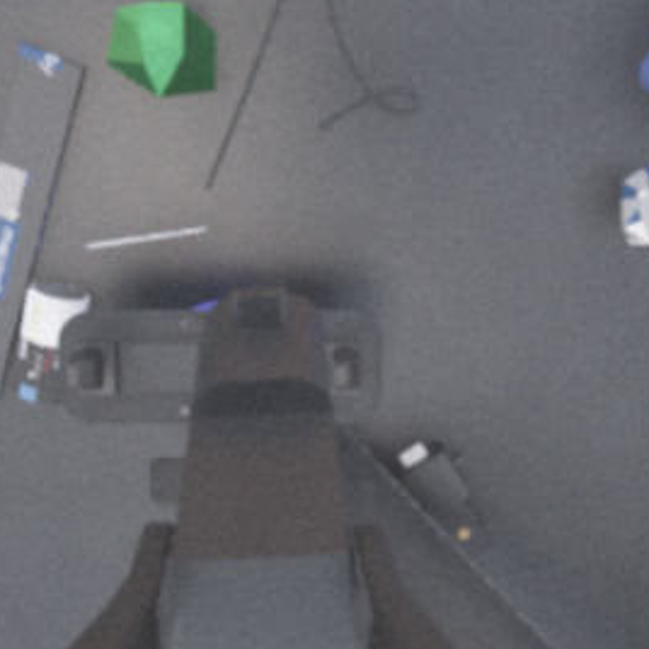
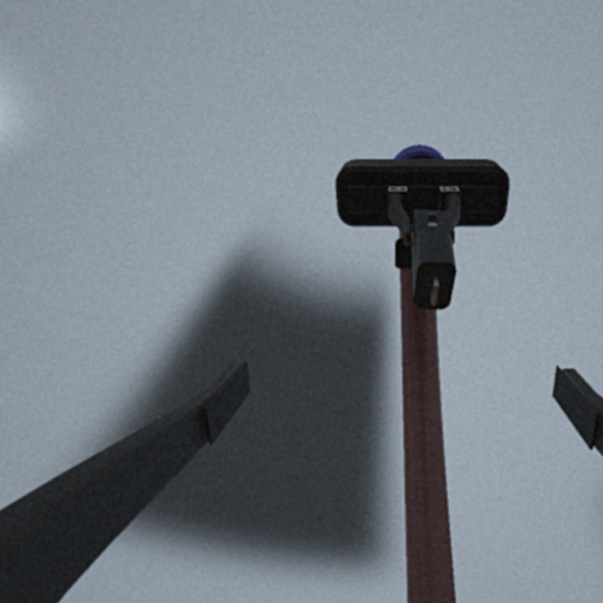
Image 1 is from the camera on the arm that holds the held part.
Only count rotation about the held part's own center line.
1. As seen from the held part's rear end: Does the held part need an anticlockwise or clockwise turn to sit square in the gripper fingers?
Clockwise
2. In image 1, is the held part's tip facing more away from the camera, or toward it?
Away
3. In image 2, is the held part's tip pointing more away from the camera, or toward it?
Toward
